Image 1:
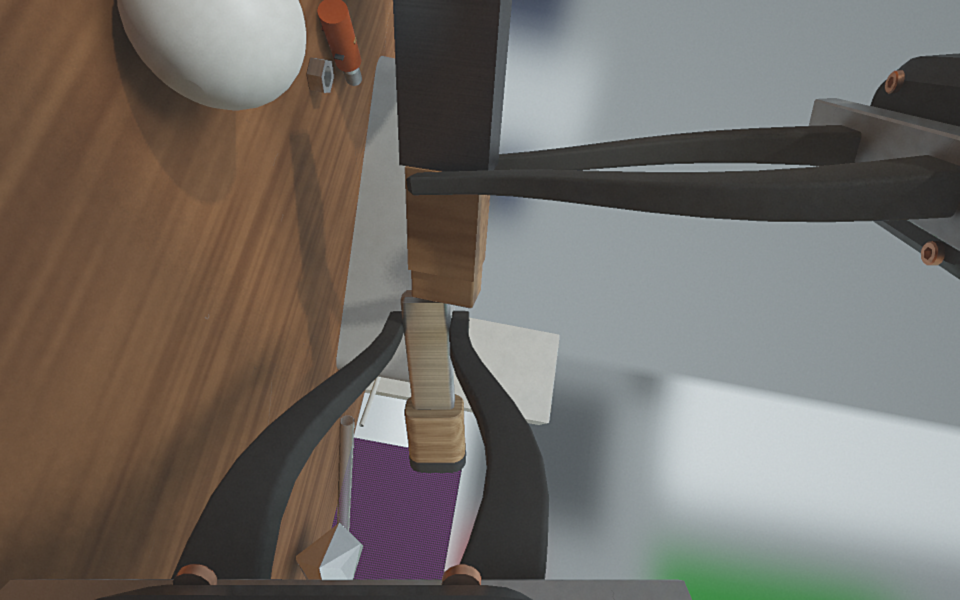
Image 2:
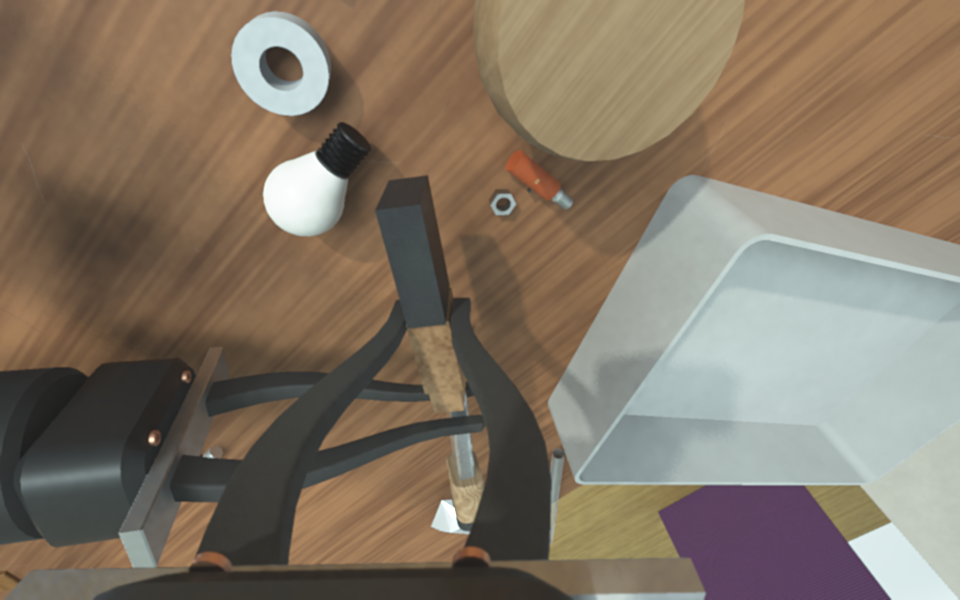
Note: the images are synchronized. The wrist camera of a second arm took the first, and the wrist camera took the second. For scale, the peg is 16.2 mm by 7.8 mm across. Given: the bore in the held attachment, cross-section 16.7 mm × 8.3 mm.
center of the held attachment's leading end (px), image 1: [446, 293]
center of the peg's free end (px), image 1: [424, 293]
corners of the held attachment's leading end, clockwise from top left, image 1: [423, 278], [481, 289], [472, 309], [410, 297]
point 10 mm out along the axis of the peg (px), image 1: [422, 266]
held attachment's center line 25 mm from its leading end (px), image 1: [448, 224]
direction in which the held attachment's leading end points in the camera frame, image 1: [-0.06, 0.82, 0.58]
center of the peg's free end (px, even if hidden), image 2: [453, 382]
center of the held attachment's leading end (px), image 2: [450, 393]
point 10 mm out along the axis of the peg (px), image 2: [451, 363]
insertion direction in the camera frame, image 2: [0.07, 0.87, 0.48]
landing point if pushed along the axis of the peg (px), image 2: [450, 395]
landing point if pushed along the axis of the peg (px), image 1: [447, 296]

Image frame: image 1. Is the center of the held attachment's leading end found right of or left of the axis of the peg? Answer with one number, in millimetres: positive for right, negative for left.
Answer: 7.2

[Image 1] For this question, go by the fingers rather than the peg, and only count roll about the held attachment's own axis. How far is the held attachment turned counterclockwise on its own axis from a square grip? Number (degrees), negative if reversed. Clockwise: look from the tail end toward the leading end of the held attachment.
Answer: 0

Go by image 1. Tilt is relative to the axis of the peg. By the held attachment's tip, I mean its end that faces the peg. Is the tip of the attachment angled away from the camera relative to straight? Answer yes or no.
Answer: yes

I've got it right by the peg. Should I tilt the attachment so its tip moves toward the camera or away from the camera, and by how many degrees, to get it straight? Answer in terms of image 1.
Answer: Tip toward the camera, 5°

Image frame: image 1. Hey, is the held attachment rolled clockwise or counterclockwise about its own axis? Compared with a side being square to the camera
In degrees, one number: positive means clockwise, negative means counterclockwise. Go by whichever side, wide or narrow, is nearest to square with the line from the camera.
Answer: 17

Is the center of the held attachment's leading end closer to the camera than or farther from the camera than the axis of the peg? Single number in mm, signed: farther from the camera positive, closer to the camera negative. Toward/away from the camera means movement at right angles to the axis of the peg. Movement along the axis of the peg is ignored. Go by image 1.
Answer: -3.5

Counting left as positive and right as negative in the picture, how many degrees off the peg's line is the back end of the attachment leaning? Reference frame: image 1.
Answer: -4°

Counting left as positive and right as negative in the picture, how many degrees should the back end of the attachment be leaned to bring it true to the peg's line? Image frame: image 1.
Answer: 4°

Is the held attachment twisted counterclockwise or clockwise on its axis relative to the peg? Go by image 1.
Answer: clockwise

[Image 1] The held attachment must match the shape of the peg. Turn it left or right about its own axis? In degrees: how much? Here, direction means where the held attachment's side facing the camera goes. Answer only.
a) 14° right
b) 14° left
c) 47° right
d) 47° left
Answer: a

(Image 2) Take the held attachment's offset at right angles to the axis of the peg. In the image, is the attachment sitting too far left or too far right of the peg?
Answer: Left

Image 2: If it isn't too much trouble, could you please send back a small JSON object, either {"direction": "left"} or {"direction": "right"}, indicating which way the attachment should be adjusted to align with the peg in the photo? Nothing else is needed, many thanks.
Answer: {"direction": "right"}

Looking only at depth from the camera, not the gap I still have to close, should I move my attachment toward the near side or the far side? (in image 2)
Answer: Toward the far side.

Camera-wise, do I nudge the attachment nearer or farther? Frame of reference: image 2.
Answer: farther
